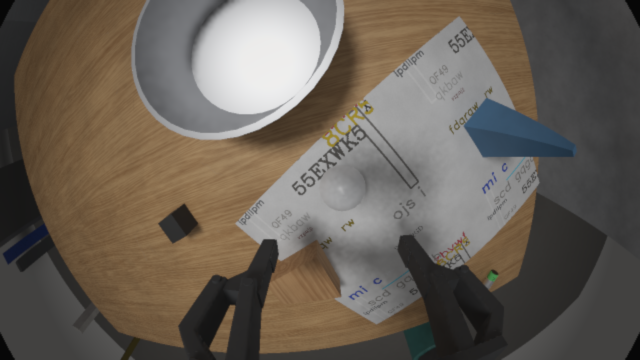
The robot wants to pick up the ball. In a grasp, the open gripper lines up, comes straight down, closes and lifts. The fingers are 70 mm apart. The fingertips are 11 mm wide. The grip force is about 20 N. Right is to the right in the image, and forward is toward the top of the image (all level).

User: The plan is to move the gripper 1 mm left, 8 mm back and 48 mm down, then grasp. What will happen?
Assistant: The fingers miss it, and close on air.

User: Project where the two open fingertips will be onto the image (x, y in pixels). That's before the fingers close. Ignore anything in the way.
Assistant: (288, 219) and (377, 217)

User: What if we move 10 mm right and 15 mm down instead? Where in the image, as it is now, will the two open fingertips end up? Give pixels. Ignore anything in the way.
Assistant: (297, 233) and (405, 229)

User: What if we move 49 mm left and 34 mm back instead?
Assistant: (215, 280) and (314, 287)

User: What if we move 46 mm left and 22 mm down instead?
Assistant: (219, 225) and (319, 226)
